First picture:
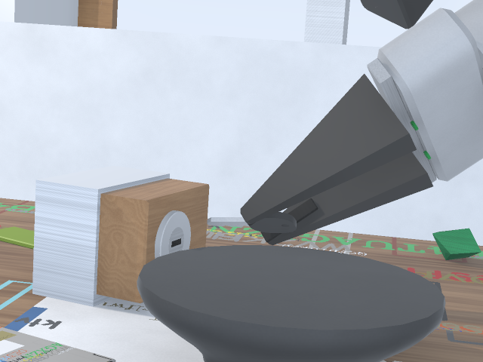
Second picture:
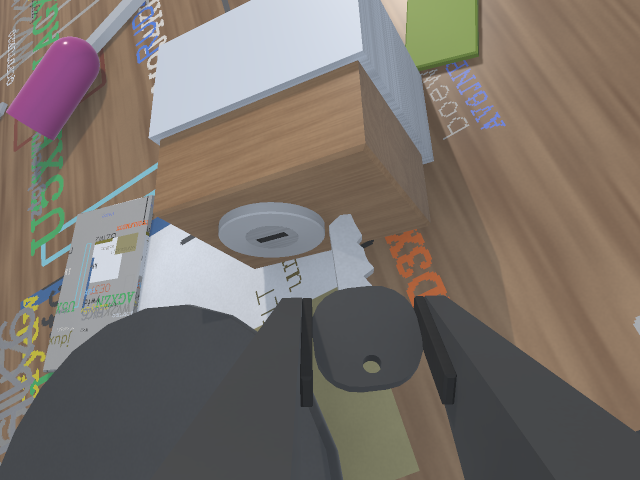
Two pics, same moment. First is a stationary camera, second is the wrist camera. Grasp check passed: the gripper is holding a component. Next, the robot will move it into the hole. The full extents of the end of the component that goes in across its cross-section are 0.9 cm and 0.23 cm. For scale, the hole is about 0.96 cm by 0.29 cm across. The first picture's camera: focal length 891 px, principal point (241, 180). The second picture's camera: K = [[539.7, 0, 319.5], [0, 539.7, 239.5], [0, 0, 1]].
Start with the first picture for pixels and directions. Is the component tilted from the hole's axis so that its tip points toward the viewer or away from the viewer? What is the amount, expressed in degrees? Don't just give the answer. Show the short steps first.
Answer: If it were straight, the component would be seen about 65° from end-on
It's seen about 72° from end-on
Its rear end leans 72 - 65 = 7° away from the viewer, so its tip points toward the viewer
Answer: Toward, 7°
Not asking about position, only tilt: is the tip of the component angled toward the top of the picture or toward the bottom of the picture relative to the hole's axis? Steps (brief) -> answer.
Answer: Tip at (207, 222)
30 mm back along its center line: (266, 222)
If it were straight, that would be at (263, 231)
The difference has a component of 9.3 px toward the top of the picture
At about 2.06 px/mm, that's 9.3 / 2.06 = 4.5 mm
Its rear end leans asin(4.5 / 30) = 9° that way, so its tip points toward the bottom of the picture
Answer: Down
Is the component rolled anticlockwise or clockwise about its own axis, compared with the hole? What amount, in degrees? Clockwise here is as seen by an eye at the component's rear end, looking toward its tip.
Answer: Clockwise, 28°
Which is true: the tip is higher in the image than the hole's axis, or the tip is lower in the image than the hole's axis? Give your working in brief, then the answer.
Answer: Tip at (207, 222), hole at (176, 242)
Gap along the axis ≈ 3.4 mm
Pushed straight in, it lands at (201, 221)
Its miss has a component of 25.3 px toward the top of the picture
Scale that way ≈ 2.06 px/mm
Offset = 25.3 / 2.06 = 12.3 mm
Answer: Higher
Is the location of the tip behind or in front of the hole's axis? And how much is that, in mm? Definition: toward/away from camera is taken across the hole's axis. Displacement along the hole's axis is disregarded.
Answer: Behind, 23.5 mm
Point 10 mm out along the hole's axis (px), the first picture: (195, 246)
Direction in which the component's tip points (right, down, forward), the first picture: [-0.96, 0.01, 0.28]
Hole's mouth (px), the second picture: (272, 237)
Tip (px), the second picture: (345, 217)
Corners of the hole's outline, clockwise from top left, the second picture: (255, 239), (283, 231), (289, 235), (260, 243)
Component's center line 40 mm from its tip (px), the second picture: (371, 368)
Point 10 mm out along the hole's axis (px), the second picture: (272, 270)
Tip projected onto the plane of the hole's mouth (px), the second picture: (344, 205)
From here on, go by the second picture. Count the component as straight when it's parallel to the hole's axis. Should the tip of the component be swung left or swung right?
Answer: It should be swung right.
